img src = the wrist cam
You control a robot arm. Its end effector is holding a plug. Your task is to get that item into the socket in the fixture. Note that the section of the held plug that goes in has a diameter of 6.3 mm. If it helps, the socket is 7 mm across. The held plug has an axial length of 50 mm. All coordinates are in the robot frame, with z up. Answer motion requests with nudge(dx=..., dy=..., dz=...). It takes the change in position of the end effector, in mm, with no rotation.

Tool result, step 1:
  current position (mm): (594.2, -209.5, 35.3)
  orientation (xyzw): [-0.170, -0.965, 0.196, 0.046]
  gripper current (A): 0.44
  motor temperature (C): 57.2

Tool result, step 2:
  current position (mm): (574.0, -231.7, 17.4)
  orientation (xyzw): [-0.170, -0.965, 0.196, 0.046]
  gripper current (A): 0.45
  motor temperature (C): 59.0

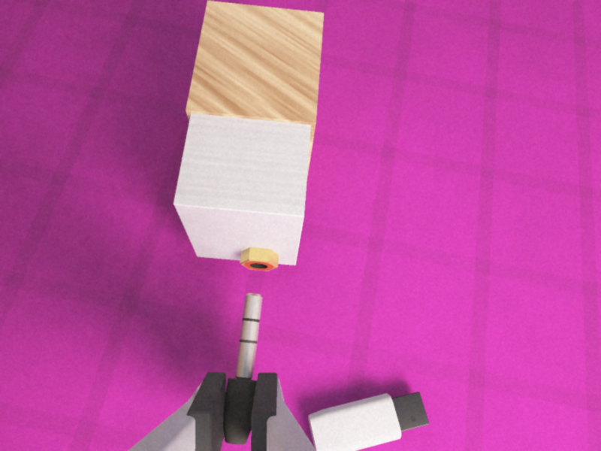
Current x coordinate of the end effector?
574.0 mm
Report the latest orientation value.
[-0.170, -0.965, 0.196, 0.046]
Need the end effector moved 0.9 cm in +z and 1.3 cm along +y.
nudge(dx=0.0, dy=13.0, dz=9.0)
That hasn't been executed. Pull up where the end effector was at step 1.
(594.2, -209.5, 35.3)
